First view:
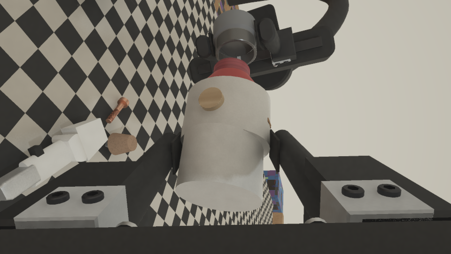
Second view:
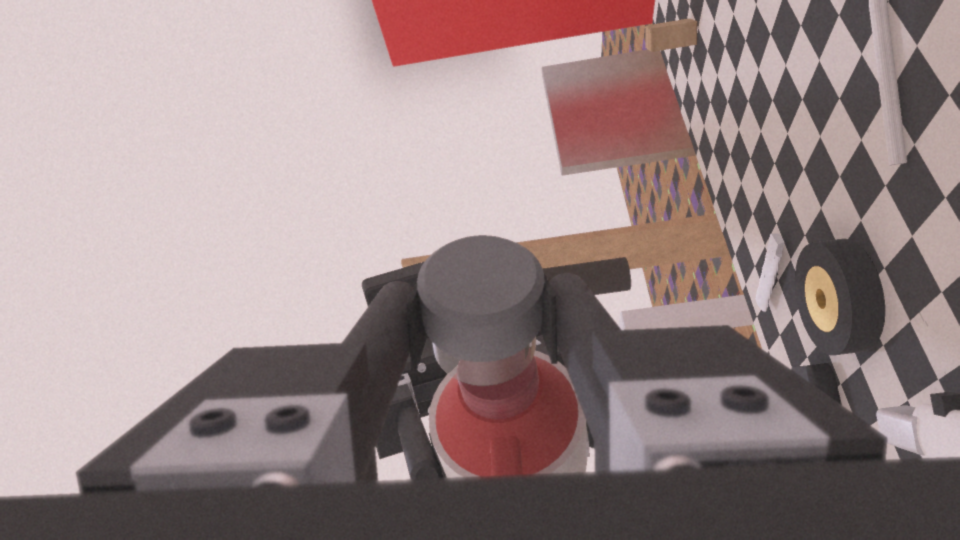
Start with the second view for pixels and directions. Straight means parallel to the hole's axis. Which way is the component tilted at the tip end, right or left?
Left

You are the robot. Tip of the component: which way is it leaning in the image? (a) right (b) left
b

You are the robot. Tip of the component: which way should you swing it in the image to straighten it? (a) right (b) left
a

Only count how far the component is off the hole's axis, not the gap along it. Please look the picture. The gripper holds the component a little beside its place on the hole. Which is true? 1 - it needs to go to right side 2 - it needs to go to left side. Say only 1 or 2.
2

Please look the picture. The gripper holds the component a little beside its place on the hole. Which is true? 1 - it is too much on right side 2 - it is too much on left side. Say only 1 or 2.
1

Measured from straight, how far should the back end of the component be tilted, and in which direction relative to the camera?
2°, toward the camera

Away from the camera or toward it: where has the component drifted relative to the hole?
Away from it

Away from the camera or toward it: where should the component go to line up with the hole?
Toward it

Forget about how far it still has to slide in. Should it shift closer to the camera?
Yes
